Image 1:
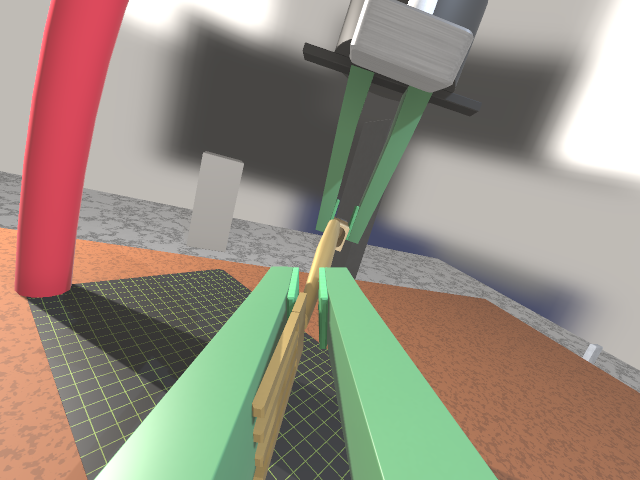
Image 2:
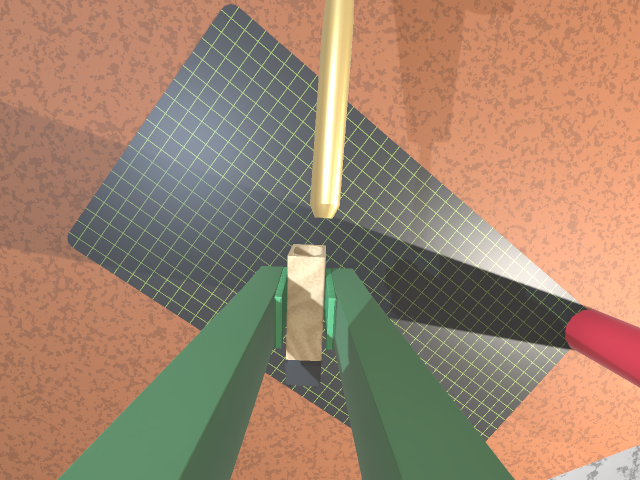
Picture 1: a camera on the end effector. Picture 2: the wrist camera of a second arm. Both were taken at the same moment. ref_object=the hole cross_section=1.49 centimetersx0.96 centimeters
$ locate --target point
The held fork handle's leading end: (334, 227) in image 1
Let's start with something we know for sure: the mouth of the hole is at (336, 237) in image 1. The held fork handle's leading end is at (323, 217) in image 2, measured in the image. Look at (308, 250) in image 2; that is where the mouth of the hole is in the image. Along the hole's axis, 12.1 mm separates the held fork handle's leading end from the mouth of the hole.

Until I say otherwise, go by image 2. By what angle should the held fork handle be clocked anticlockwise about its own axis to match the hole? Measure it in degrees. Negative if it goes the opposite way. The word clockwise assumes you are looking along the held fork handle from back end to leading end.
-15.9

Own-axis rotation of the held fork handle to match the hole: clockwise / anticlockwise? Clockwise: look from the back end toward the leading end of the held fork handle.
Clockwise

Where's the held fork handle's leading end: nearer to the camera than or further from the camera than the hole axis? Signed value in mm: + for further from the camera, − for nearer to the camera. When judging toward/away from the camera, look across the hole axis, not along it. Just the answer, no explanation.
-7.1

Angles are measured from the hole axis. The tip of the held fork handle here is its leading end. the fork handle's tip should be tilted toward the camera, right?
no

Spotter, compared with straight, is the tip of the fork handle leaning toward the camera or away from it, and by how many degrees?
Toward the camera, 7.6°

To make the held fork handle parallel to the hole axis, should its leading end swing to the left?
No

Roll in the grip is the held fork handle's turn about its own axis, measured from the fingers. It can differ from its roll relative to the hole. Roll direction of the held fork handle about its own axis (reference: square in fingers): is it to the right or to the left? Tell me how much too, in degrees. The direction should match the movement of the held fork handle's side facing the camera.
Left, 3.1 degrees
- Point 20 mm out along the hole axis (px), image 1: (336, 242)
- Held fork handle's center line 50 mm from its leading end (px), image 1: (324, 253)
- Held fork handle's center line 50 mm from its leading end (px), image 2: (335, 48)
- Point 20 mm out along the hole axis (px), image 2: (310, 190)
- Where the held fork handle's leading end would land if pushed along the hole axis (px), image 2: (321, 256)
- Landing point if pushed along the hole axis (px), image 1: (334, 225)
